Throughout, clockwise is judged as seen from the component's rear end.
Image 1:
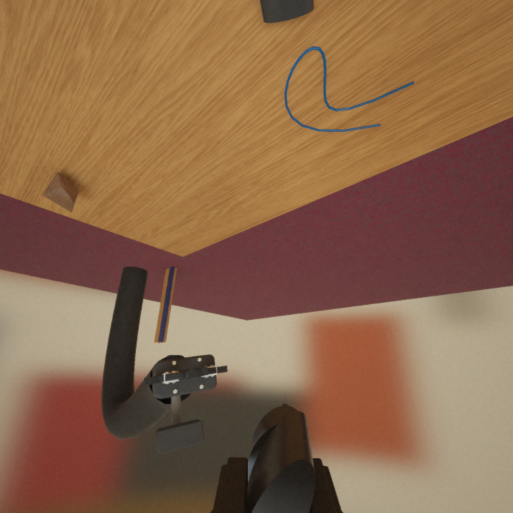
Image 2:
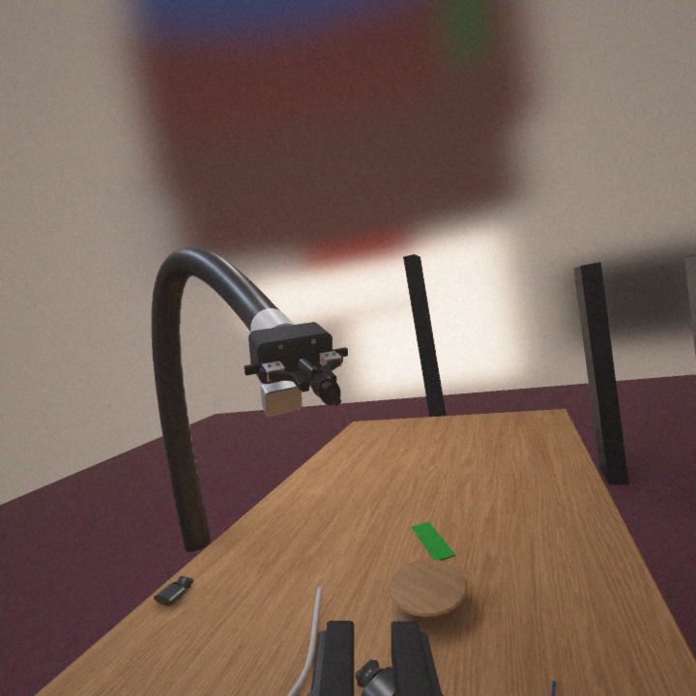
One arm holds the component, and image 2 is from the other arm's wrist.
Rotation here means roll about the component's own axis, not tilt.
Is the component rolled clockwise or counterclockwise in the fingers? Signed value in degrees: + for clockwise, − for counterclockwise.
27
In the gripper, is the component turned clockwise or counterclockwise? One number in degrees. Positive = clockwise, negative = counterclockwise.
27
